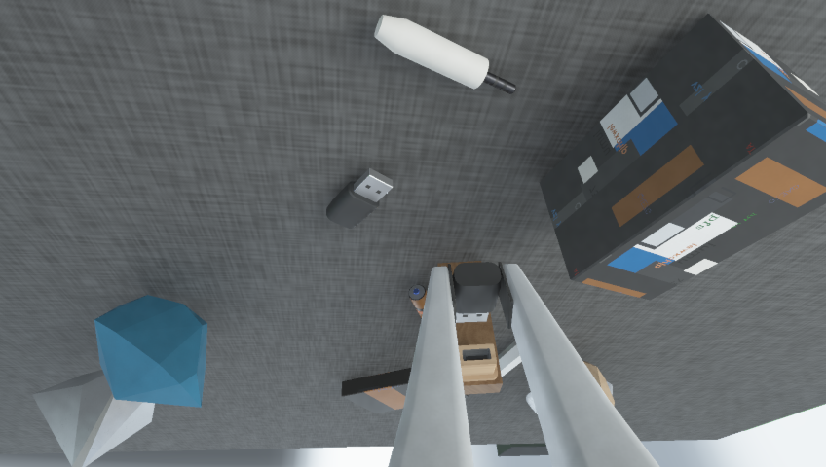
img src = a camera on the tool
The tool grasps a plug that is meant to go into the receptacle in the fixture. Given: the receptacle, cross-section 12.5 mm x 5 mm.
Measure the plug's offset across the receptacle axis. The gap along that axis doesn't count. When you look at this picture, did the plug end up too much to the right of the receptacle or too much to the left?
left
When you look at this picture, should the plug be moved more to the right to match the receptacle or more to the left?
right
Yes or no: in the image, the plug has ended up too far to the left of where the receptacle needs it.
Yes
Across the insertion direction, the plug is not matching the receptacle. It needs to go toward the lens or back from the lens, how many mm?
Toward the lens, 0.9 mm.
